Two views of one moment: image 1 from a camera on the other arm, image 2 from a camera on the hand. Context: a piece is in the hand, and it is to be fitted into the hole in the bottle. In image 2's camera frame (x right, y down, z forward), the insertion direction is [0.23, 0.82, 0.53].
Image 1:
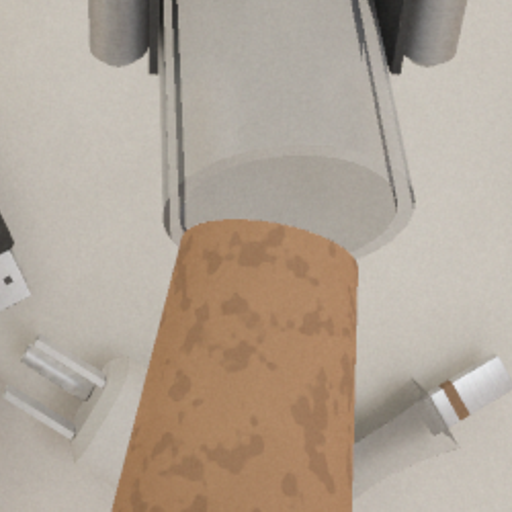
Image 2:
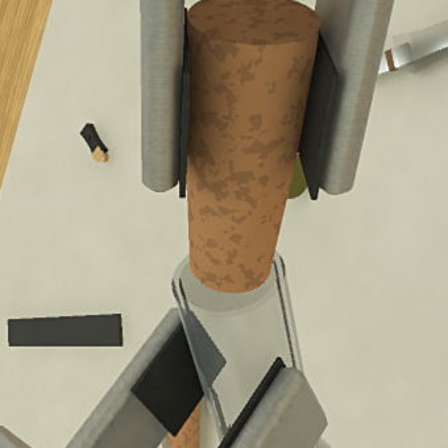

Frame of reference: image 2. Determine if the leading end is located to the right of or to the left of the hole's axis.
right
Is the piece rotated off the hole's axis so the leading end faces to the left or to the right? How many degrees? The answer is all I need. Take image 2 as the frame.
14° left
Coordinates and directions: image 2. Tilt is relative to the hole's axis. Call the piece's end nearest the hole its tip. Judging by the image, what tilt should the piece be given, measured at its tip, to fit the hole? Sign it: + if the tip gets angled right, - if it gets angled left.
14°
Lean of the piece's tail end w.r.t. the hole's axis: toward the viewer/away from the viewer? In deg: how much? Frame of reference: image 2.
4° toward
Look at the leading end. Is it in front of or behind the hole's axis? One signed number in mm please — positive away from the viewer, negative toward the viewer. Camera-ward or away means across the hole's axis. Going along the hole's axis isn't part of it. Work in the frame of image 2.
-1.9
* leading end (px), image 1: (268, 256)
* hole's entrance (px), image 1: (287, 215)
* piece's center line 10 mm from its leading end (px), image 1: (249, 386)
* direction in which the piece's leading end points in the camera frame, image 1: [0.20, -0.82, 0.53]
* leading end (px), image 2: (230, 263)
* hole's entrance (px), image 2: (227, 274)
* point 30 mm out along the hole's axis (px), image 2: (191, 130)
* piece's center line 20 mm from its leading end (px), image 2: (239, 167)
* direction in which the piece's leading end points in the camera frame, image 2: [-0.02, 0.81, 0.58]
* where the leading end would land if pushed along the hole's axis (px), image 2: (234, 280)
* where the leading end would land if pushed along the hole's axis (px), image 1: (263, 212)
